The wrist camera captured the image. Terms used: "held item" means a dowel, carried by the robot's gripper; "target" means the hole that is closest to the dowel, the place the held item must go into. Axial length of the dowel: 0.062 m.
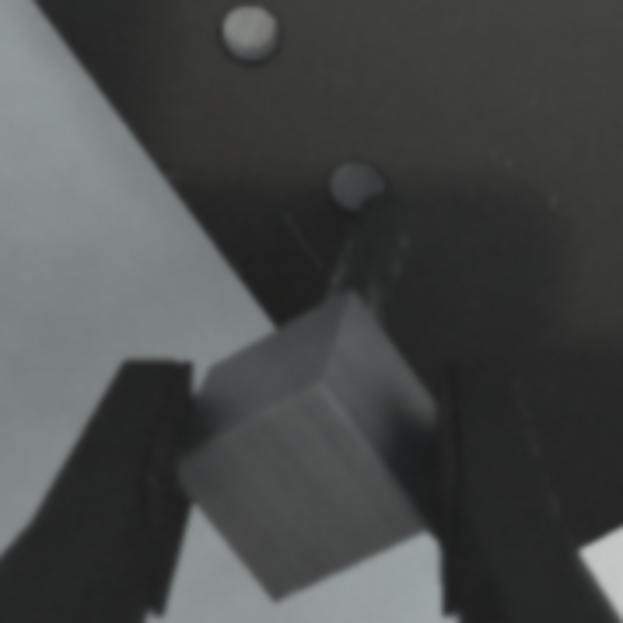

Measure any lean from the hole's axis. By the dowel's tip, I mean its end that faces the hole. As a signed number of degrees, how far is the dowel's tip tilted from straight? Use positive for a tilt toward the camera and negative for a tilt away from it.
+5°

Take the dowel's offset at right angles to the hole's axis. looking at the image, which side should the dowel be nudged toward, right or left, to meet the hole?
left

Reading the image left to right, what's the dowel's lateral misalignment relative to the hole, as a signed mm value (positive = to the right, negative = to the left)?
+4.0 mm

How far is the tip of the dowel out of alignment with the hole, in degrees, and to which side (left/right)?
5 degrees, right
